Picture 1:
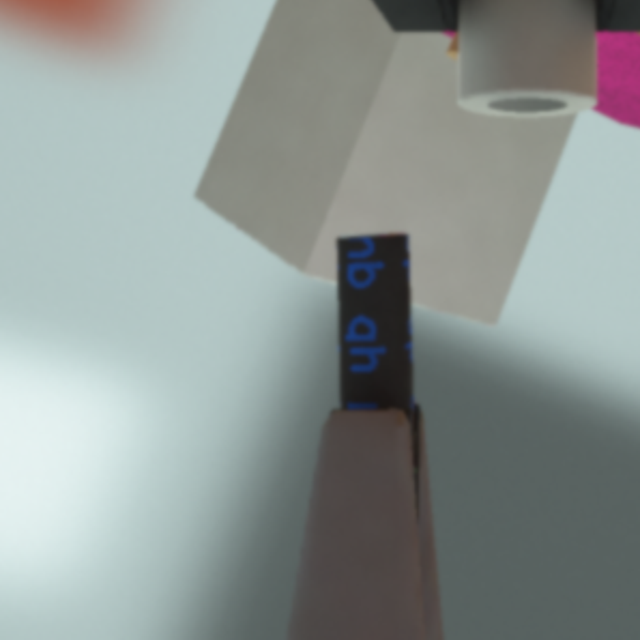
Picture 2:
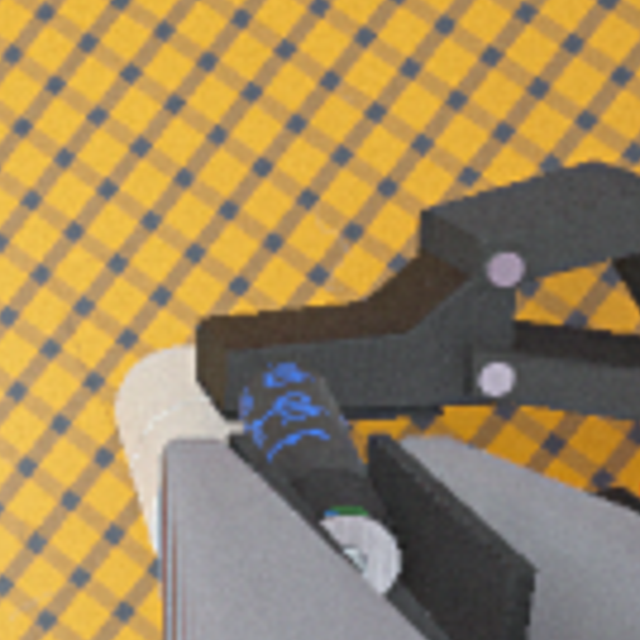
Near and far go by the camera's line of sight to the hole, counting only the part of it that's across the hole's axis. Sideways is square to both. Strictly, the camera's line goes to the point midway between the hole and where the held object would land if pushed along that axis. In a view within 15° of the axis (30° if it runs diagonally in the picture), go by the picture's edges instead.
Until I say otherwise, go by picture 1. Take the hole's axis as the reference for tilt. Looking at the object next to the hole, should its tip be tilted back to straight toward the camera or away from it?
Its tip should be tilted back away from the camera.

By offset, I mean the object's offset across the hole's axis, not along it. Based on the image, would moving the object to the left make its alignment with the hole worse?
Yes

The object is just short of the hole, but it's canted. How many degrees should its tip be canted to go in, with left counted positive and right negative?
-3°

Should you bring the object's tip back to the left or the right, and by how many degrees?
The right, 3°

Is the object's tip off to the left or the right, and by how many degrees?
The left, 3°
